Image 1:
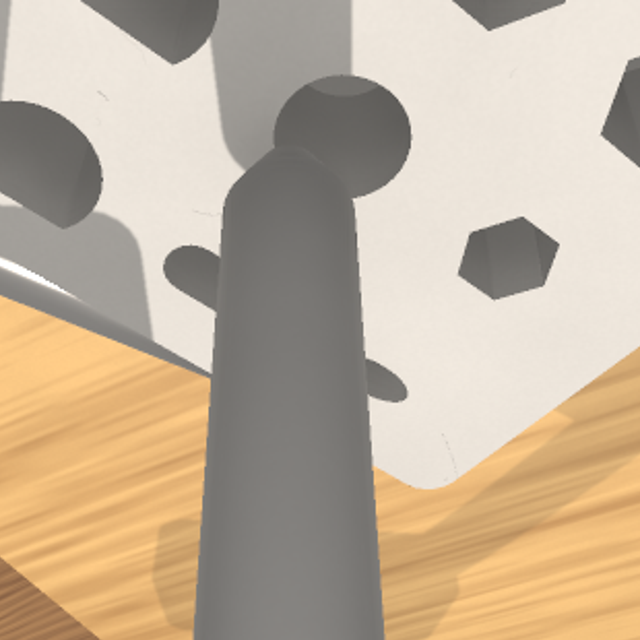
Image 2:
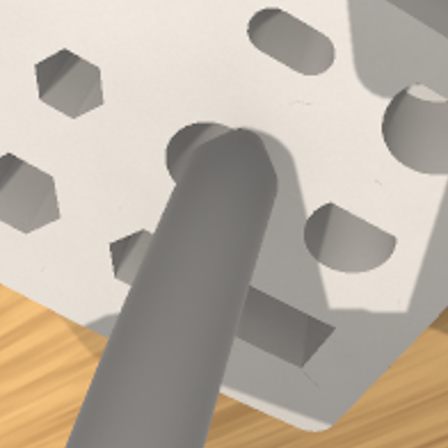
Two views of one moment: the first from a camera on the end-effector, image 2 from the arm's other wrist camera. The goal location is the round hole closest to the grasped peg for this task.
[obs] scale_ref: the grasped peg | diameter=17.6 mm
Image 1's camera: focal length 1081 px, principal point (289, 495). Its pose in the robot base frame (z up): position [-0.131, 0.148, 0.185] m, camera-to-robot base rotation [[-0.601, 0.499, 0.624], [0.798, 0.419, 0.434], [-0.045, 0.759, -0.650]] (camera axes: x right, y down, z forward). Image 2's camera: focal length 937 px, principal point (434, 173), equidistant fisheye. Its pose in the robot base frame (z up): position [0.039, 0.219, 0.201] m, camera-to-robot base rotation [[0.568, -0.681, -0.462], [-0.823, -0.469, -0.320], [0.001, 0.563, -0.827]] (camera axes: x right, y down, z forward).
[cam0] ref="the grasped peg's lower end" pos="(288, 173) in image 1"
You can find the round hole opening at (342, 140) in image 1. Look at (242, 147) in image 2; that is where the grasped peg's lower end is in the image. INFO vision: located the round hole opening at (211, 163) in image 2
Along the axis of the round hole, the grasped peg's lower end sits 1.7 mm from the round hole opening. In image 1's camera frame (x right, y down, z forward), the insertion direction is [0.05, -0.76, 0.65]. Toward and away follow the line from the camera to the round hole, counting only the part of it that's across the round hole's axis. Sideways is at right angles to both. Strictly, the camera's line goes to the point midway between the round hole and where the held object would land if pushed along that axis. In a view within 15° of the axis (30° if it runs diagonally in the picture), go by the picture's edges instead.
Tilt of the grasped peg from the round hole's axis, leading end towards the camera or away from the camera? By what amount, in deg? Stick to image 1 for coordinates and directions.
1 degree away
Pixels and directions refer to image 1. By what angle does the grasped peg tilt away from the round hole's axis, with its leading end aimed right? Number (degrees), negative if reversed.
-3
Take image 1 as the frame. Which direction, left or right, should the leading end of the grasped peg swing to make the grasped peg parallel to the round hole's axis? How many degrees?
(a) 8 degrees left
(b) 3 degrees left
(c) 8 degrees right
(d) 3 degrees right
d
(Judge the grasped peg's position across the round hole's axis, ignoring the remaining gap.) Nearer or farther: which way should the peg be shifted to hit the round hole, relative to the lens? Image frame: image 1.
Nearer
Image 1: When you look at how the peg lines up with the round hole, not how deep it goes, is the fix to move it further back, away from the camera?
No
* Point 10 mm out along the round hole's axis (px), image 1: (341, 181)
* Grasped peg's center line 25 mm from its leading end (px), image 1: (288, 285)
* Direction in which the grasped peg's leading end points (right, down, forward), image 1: [0.00, -0.75, 0.66]
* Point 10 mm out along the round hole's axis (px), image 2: (201, 192)
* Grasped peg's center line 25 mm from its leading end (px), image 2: (212, 229)
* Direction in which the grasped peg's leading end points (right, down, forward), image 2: [0.04, -0.57, 0.82]
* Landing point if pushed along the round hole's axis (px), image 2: (244, 143)
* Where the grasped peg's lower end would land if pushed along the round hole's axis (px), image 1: (289, 166)
